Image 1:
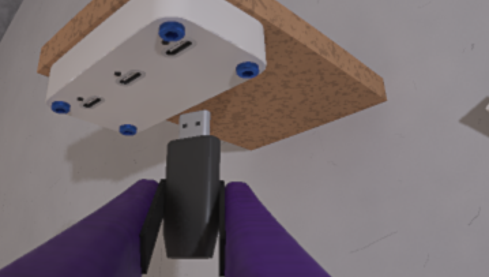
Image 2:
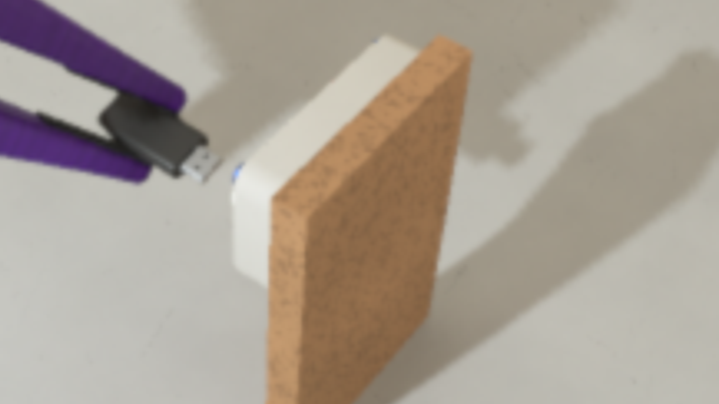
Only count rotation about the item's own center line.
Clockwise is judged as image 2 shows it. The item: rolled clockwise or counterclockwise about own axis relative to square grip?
clockwise
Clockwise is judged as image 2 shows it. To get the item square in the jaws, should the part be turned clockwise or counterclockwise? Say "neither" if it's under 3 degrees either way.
counterclockwise
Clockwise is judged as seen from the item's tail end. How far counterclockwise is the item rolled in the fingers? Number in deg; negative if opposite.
29
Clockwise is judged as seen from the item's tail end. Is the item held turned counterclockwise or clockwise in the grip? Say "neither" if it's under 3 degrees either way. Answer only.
counterclockwise
